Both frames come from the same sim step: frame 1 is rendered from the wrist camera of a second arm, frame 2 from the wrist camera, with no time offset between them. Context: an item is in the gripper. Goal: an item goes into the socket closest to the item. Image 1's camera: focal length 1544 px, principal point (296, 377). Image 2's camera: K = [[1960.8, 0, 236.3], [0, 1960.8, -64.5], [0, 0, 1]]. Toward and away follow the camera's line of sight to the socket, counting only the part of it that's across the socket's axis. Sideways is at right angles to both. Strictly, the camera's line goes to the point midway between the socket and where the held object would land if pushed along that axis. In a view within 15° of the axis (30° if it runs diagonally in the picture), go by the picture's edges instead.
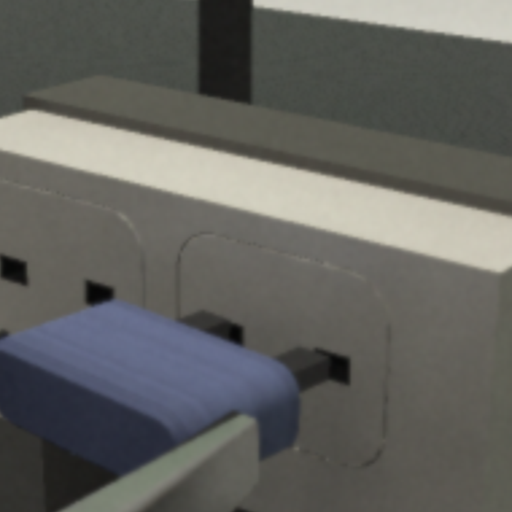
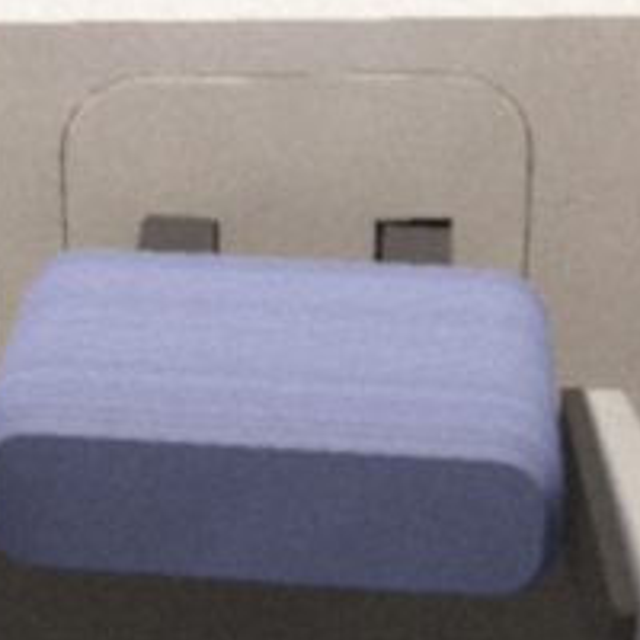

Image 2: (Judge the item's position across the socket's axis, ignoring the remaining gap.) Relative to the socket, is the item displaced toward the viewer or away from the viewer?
Toward the viewer
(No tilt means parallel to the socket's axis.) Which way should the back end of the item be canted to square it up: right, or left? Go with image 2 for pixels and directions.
It should be canted right.
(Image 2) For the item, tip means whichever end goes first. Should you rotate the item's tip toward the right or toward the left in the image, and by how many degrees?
Toward the left, 6°
